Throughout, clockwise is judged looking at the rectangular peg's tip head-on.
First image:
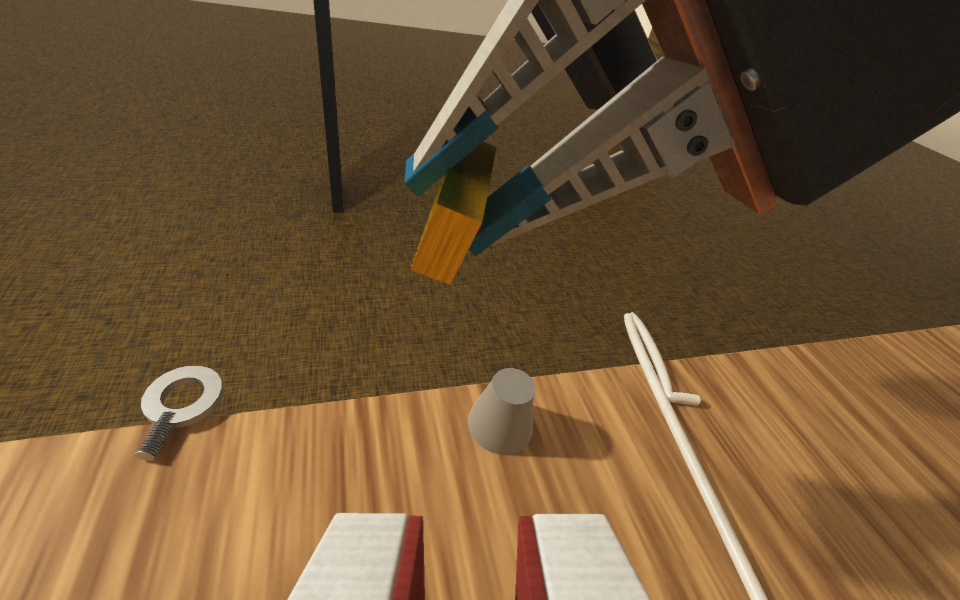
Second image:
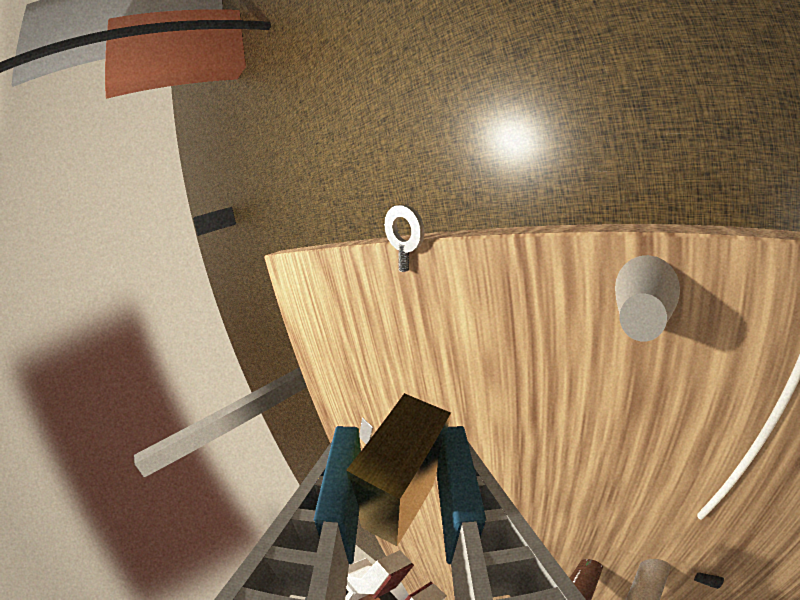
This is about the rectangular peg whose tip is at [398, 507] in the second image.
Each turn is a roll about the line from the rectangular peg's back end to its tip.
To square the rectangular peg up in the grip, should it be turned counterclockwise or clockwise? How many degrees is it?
clockwise, 29°
